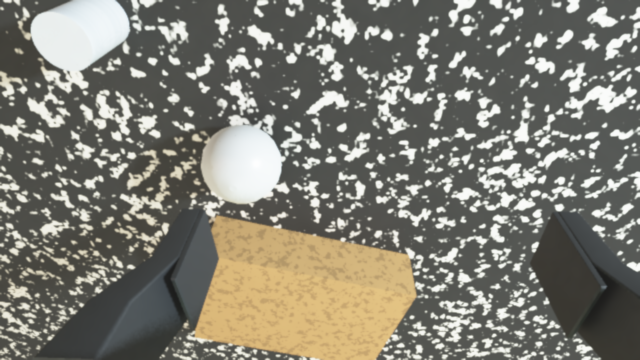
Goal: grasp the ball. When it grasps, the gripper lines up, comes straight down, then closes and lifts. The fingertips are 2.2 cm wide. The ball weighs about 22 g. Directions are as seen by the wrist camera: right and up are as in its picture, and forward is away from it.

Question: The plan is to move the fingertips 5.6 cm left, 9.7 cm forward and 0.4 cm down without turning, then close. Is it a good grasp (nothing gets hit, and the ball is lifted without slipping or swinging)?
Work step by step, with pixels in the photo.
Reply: Open fingertips: (161, 216) and (340, 218)
Their height above the table: 2.8 cm
Way in: clear.
Between the pads: nothing. They close 0.1 cm to the side of it.
Answer: No.
